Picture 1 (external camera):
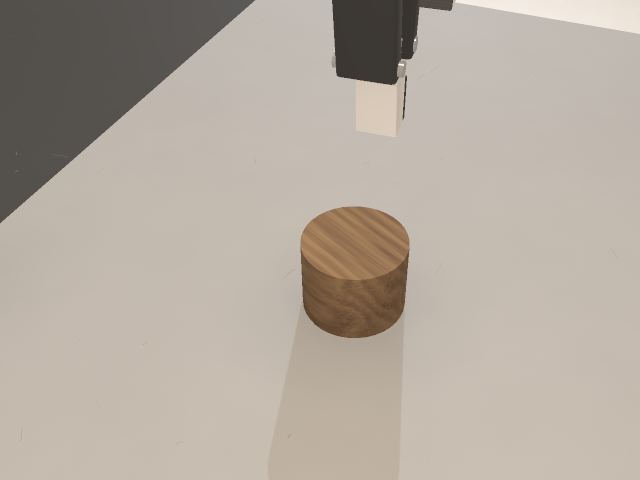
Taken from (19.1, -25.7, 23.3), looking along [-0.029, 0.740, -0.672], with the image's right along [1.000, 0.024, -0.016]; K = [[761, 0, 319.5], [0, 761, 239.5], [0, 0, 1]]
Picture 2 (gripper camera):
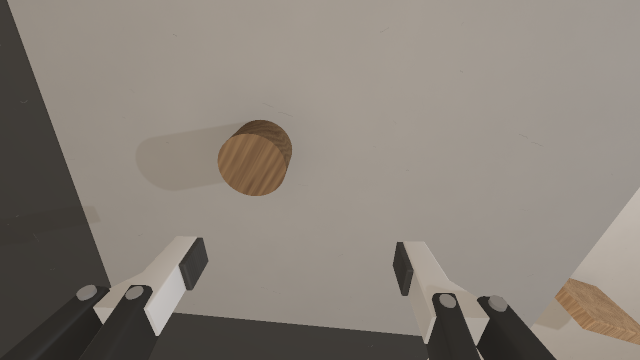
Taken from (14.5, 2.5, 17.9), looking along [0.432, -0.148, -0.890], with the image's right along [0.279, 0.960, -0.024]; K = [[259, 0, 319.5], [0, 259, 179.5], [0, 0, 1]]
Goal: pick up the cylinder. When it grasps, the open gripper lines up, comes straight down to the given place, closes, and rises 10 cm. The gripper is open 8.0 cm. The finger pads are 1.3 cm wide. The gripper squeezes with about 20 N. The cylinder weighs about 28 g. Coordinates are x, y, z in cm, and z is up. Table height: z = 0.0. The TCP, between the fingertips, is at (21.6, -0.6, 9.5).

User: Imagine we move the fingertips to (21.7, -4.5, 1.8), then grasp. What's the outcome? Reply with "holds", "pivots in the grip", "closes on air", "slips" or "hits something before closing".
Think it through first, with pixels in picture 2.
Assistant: Open fingertips: (203, 184) and (314, 186)
Their height above the table: 1.8 cm
Way in: clear.
The fingers overlap it by 1.5 cm from their tips.
They meet a corner or a slope.
That's too steep for friction to hold.
Answer: slips

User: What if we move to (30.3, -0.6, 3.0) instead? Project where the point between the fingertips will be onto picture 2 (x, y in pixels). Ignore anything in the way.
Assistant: (341, 274)

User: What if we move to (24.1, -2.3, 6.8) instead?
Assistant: (291, 254)
